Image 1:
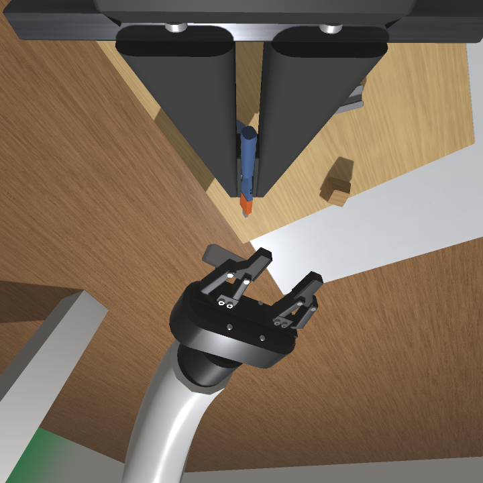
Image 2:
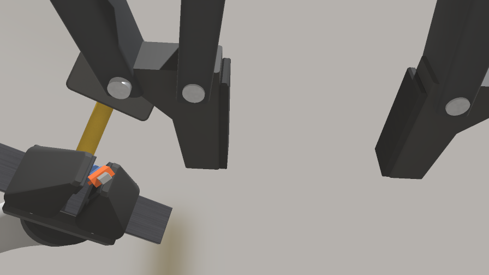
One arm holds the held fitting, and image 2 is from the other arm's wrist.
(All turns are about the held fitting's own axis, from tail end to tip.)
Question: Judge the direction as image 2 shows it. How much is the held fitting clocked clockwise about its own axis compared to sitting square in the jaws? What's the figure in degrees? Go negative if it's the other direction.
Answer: 30
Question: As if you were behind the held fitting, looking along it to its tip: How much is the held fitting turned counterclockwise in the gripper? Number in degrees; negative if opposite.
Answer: 30
